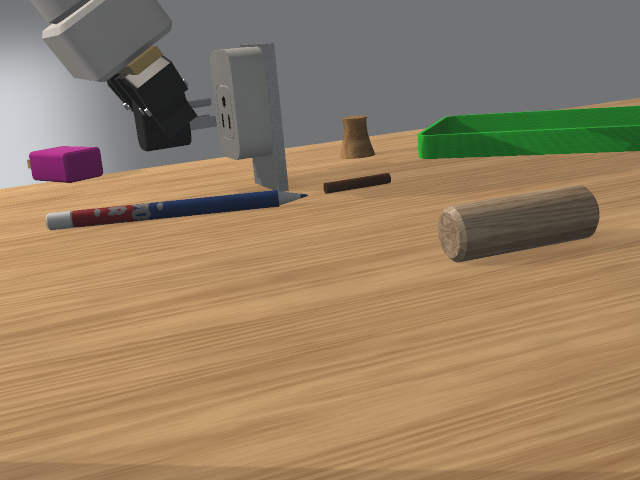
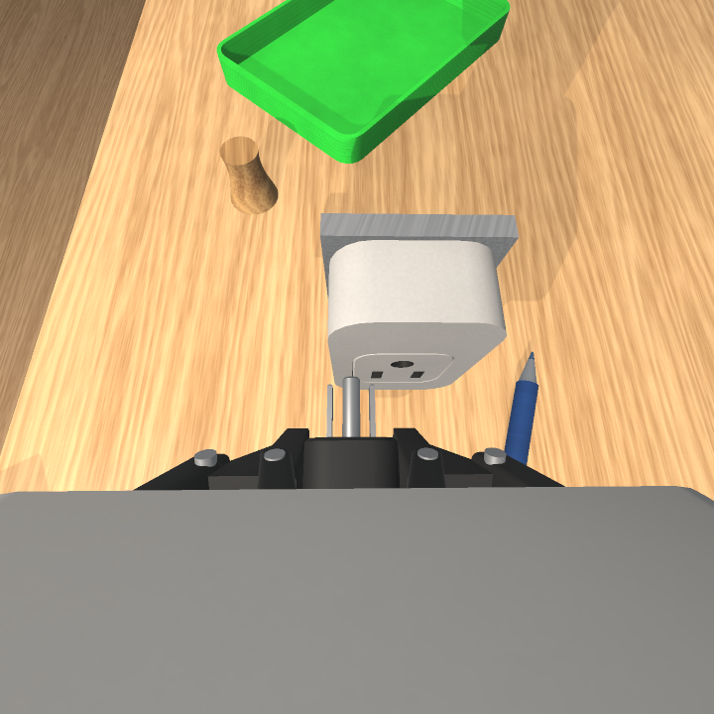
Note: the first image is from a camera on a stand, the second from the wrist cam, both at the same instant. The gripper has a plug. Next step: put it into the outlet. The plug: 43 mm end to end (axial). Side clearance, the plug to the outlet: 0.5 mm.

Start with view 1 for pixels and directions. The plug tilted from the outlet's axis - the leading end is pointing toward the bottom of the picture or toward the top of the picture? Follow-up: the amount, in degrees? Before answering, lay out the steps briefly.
Leading end at (211, 111)
30 mm back along its center line: (161, 118)
If it were straight, that would be at (161, 117)
The difference has a component of 1.2 px toward the bottom of the picture
At about 1.77 px/mm, that's 1.2 / 1.77 = 0.7 mm
Its rear end leans asin(0.7 / 30) = 1° that way, so its leading end points toward the top of the picture
Answer: 1° up
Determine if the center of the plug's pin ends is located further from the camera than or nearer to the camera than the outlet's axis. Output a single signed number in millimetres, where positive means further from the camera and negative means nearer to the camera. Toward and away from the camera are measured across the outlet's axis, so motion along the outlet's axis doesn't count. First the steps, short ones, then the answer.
View 1: leading end at (211, 111), outlet at (225, 112)
View 2: leading end at (351, 382), outlet at (399, 370)
Let g be the gap along the axis, d the offset away from view 1's camera, and s the offset downward in view 1
s ≈ -1.4 mm
In view 1 it looks 7.7 mm out along the axis: 0.96 g + 0.28 d = 7.7
In view 2 it looks -14.3 mm across the axis (right is positive): -1.0 d - 0.07 s = -14.3
Solving: g = 3.8 mm, d = 14.4 mm
Answer: 14.4
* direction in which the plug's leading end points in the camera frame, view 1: [0.92, -0.19, 0.35]
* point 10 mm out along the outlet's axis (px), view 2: (400, 403)
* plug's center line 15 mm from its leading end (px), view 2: (351, 434)
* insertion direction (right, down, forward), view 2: [-0.01, -0.95, 0.31]
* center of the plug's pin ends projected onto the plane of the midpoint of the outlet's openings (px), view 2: (351, 370)
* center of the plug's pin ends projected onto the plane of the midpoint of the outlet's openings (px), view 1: (218, 110)
